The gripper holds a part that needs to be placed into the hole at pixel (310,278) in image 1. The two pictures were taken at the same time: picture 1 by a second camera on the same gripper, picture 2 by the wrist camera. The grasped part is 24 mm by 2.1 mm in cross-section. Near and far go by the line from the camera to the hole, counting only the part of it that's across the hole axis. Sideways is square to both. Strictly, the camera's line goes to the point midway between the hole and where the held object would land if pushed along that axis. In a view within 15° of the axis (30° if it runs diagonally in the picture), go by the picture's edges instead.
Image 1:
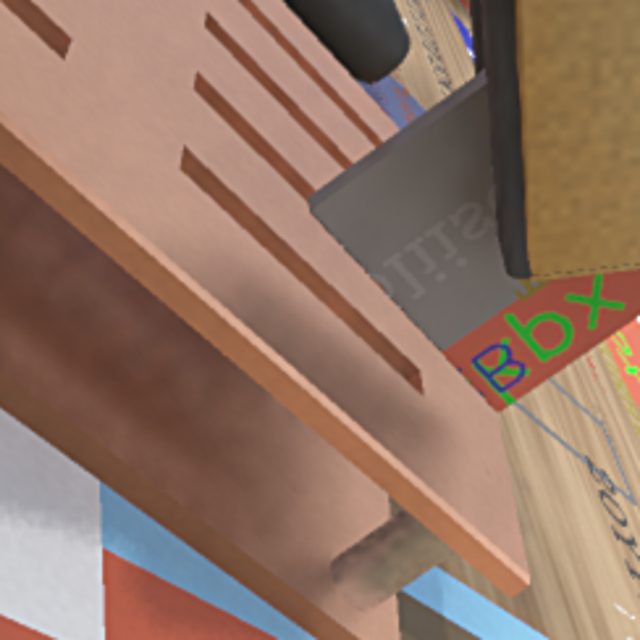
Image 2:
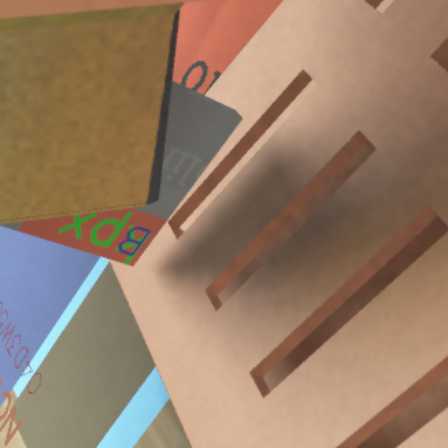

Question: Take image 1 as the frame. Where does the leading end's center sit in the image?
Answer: (407, 313)
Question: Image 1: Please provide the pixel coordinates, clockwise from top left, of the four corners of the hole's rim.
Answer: (183, 144), (420, 370), (424, 397), (179, 168)
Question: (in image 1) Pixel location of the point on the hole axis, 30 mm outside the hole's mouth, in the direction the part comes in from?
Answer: (636, 29)
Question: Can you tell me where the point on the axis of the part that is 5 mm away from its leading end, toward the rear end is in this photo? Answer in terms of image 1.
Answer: (460, 275)
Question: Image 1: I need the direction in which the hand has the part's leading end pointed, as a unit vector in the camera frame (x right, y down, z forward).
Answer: [-0.82, 0.56, 0.12]
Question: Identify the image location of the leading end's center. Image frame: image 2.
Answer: (183, 191)
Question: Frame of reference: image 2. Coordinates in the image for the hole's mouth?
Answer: (237, 157)
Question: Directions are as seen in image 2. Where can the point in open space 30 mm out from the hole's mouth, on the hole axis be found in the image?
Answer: (50, 55)
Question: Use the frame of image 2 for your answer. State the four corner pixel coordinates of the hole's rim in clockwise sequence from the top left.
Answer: (303, 68), (317, 84), (177, 239), (167, 221)
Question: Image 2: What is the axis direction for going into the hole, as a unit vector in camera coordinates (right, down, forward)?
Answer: [0.81, 0.31, 0.50]
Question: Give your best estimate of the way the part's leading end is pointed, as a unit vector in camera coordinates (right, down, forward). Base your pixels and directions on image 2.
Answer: [0.83, 0.23, 0.51]
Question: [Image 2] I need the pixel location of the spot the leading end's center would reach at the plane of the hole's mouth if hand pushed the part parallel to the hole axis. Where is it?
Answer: (200, 200)
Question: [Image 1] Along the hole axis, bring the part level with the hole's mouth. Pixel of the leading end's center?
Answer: (374, 337)
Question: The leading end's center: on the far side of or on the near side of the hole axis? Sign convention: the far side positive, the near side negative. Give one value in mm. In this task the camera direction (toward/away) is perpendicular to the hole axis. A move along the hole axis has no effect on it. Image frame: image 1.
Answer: 3.3
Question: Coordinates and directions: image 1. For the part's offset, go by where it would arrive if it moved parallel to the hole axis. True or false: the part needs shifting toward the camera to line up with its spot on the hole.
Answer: True
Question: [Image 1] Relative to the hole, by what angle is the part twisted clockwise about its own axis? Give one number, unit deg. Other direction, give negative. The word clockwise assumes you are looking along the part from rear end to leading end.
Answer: -3
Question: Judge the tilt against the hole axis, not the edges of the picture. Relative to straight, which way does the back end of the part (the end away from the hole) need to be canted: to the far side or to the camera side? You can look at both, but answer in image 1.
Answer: Camera side
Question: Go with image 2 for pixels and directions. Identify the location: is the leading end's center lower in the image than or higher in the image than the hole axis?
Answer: lower
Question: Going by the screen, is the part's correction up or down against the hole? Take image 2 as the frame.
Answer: The correction is up on the screen.
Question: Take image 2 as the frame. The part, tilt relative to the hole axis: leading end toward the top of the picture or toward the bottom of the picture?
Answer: up
